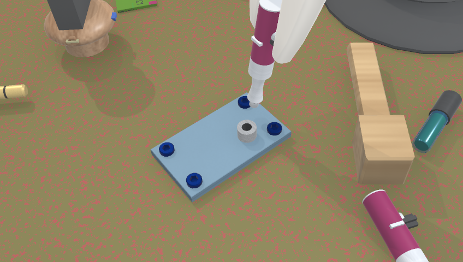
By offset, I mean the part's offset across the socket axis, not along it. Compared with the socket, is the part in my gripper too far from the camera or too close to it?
It's too far from the camera.

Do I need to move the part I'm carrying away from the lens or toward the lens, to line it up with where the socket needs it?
I need to move it toward the lens.

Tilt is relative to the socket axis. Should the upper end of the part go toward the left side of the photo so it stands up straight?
Yes

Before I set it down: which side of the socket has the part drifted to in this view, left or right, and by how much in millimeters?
Right, 3.4 millimeters

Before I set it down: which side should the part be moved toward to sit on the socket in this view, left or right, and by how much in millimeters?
Left, 3.4 millimeters
